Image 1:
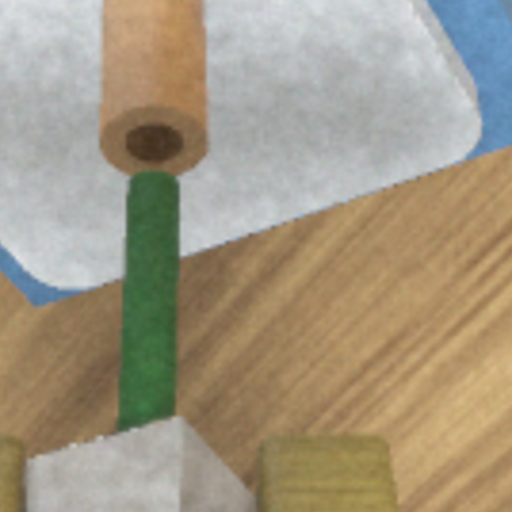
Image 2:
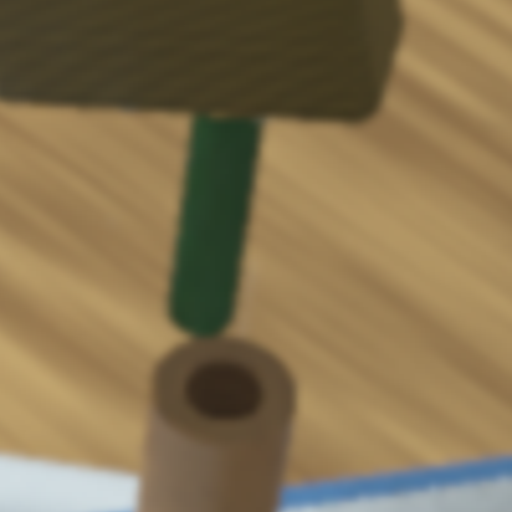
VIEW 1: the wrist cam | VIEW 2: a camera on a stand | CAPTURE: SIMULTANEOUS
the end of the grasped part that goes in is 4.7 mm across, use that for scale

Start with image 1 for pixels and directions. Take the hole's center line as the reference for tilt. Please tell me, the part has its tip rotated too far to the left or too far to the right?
Too far to the right.
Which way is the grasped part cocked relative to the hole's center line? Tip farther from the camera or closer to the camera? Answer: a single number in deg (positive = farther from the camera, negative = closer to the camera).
-1
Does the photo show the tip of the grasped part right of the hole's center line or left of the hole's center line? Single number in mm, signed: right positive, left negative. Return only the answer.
-0.1
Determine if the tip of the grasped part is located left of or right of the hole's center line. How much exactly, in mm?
left, 0.1 mm
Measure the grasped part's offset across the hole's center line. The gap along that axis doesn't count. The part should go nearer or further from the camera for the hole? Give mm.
Further, 2.3 mm.
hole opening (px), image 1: (154, 146)
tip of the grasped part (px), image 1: (153, 186)
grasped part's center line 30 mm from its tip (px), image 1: (145, 479)
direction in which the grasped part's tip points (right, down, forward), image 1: [0.03, -0.72, 0.69]
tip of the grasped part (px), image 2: (200, 311)
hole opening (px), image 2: (224, 386)
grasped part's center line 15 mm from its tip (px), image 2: (222, 158)
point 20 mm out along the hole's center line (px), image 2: (253, 181)
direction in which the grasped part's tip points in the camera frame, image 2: [-0.07, 0.72, 0.69]
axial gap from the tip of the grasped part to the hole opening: 6.9 mm
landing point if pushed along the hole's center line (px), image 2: (191, 379)
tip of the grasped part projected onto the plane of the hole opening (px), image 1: (153, 129)
